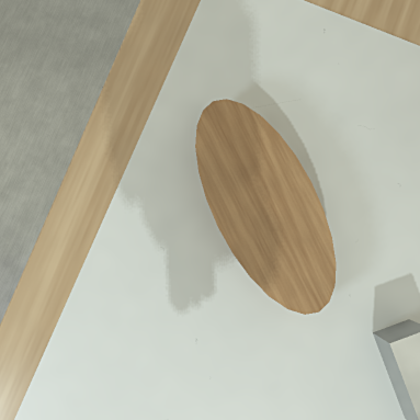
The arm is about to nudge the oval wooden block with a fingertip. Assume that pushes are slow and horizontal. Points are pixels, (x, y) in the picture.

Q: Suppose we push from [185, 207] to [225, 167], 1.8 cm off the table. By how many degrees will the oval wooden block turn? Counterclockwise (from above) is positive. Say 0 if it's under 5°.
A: -25
